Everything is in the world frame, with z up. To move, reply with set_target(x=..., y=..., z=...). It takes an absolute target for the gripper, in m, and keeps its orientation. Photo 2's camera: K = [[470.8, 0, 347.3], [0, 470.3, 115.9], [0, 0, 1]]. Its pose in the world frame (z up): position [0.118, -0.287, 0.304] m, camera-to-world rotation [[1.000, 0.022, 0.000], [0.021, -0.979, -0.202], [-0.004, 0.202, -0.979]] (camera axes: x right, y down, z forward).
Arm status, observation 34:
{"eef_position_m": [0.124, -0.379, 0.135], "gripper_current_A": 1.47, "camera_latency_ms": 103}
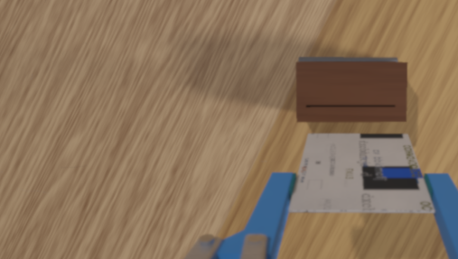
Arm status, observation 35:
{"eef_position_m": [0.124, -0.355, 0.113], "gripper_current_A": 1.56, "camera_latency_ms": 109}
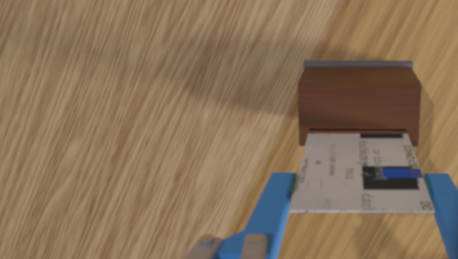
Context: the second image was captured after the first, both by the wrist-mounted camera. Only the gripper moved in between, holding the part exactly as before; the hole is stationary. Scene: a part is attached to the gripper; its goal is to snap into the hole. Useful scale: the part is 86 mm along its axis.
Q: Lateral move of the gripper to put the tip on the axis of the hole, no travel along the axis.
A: set_target(x=0.124, y=-0.355, z=0.113)
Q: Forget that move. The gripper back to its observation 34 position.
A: set_target(x=0.124, y=-0.379, z=0.135)
